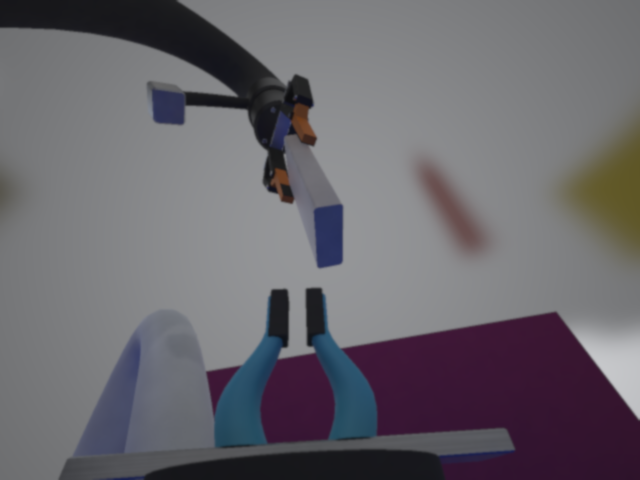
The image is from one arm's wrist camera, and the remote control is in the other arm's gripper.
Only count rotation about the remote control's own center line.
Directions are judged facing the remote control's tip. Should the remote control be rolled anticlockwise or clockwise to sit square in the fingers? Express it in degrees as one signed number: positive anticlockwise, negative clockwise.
-24
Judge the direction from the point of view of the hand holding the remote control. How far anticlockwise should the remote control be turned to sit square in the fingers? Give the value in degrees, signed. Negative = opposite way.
24
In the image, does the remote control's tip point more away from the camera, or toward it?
toward
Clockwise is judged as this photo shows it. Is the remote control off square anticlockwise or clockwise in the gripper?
anticlockwise
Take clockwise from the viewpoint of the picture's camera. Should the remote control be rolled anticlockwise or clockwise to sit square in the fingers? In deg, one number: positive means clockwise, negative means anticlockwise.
24
